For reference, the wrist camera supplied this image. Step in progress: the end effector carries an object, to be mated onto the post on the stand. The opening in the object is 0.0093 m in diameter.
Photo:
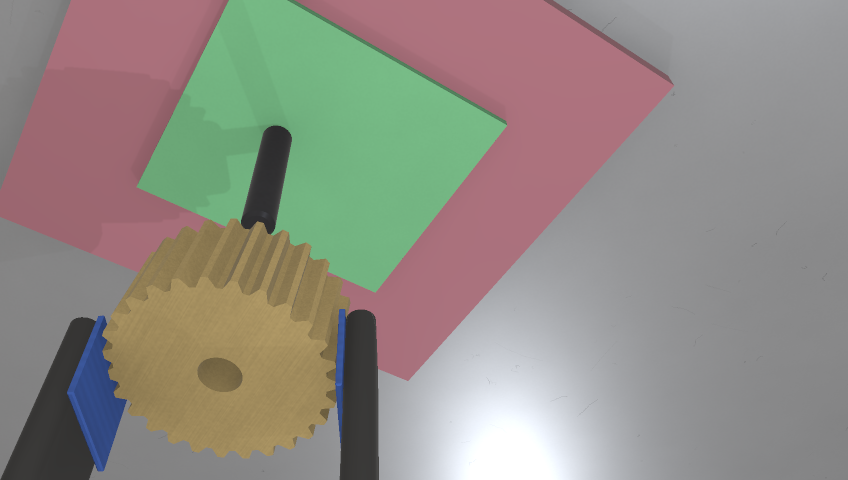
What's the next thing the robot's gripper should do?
Swing the object's rear end 6 deg to the right and 4 deg away from the viewer, pivoting on its leading end. Move the object 0.0015 m to the left and 0.0006 m toward the viewer. Then push it straight on.
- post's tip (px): (257, 226)
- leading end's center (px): (245, 310)
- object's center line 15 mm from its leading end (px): (228, 353)
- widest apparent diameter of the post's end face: 27 px
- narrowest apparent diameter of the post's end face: 21 px
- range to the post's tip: 20.6 cm
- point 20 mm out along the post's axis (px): (246, 277)
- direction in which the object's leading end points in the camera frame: [0.05, -0.53, 0.85]
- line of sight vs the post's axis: 38 deg
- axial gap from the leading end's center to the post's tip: 0.0306 m
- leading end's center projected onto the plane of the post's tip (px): (263, 229)
